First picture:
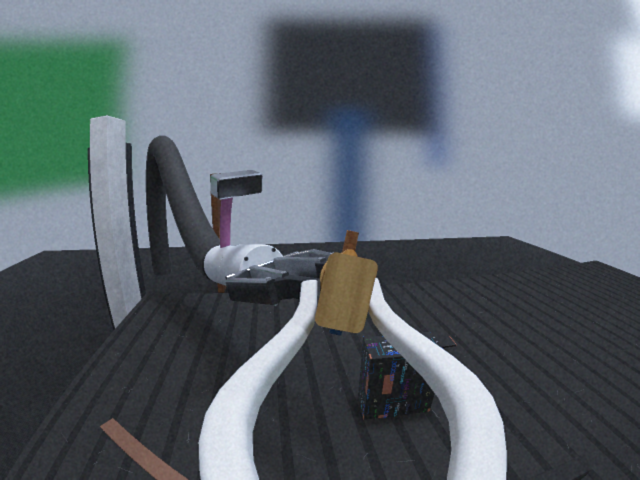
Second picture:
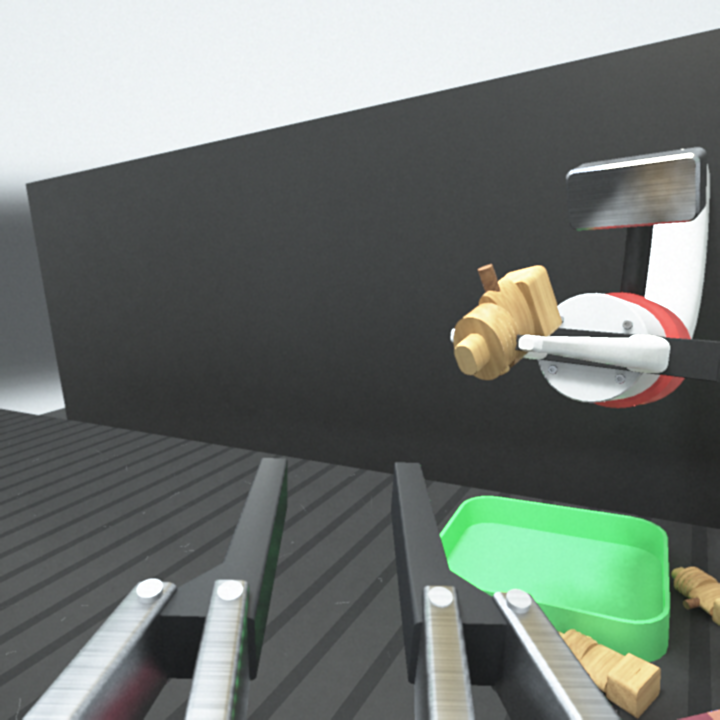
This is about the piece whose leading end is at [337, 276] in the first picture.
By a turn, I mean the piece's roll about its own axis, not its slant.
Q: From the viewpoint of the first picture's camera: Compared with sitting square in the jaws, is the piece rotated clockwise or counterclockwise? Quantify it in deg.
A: Clockwise, 15°
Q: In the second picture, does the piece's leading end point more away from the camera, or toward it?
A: Toward
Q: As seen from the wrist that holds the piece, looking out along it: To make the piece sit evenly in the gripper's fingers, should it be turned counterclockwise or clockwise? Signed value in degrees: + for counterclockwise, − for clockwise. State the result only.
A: 15
